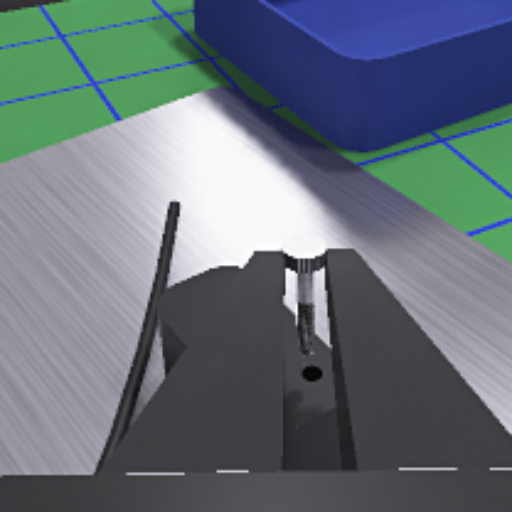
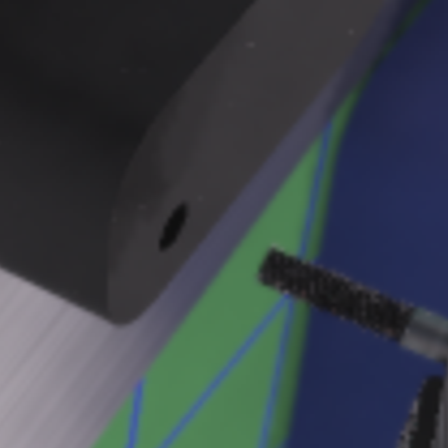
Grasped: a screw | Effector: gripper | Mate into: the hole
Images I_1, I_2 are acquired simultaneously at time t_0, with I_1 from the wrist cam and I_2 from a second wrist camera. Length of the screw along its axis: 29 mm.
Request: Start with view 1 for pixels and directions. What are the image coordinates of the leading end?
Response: (306, 350)
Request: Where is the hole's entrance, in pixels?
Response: (312, 373)
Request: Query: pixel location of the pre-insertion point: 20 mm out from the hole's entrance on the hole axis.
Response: (313, 311)
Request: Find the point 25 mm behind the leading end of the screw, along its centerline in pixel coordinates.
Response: (305, 259)
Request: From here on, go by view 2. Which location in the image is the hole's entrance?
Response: (173, 226)
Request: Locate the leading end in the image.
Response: (264, 264)
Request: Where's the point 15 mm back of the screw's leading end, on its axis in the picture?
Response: (414, 328)
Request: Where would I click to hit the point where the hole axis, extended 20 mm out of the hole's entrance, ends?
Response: (361, 317)
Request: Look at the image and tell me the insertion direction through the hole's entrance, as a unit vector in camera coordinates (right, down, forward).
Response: [-0.89, -0.41, 0.19]
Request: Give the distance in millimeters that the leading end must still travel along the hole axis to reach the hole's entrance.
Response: 10.3 mm
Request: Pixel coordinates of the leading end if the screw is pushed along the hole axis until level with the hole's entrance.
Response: (167, 217)
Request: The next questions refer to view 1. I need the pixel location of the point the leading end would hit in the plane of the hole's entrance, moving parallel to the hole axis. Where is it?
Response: (305, 381)
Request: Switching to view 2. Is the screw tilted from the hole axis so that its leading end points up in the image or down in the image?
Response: down
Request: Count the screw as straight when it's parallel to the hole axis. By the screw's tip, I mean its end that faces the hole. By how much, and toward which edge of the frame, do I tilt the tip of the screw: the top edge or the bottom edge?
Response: 3° toward the top edge
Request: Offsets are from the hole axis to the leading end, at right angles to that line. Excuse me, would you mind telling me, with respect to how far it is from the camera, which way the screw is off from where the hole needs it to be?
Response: Too near the camera
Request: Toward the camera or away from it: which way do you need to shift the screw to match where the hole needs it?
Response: Away
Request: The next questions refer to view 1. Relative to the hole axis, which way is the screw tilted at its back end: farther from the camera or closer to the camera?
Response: farther
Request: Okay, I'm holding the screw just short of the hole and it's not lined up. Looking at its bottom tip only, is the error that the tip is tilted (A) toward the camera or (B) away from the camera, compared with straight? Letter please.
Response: A
